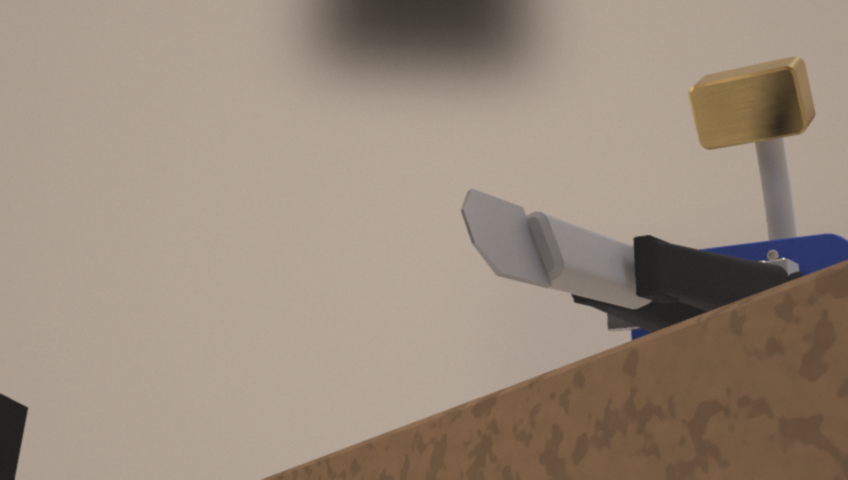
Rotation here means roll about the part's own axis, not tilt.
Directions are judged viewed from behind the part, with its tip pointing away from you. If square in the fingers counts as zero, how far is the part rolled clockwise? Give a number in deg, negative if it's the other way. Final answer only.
20
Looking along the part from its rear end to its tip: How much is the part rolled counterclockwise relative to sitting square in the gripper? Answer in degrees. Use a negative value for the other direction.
-20
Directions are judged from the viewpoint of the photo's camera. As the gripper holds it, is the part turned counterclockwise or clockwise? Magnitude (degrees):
20 degrees counterclockwise
